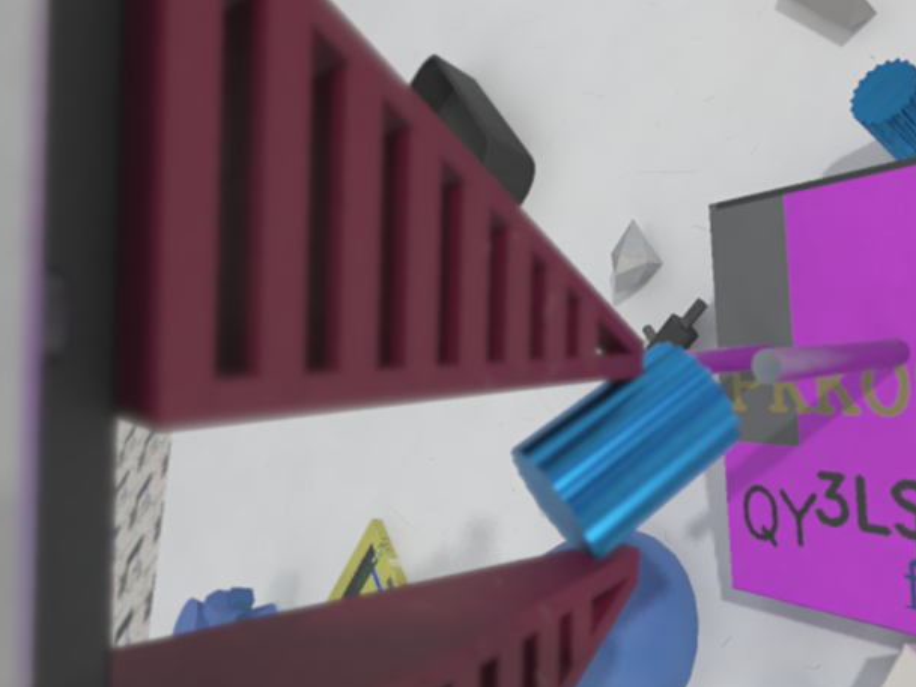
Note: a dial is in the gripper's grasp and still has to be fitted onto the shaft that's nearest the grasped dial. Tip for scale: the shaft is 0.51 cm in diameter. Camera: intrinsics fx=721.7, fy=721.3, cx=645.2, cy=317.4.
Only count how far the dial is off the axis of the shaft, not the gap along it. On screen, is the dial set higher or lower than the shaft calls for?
lower

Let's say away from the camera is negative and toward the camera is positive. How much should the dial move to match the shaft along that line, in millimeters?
+1.4 mm

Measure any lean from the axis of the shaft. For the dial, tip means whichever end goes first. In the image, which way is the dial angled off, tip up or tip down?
Tip up

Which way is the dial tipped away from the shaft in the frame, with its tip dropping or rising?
rising

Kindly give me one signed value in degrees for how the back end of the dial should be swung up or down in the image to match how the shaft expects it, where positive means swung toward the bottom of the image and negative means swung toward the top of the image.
-28°

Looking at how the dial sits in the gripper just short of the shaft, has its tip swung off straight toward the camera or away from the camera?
Its tip has swung 20° toward the camera.

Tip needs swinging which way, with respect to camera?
Away from the camera.

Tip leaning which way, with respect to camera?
Toward the camera.
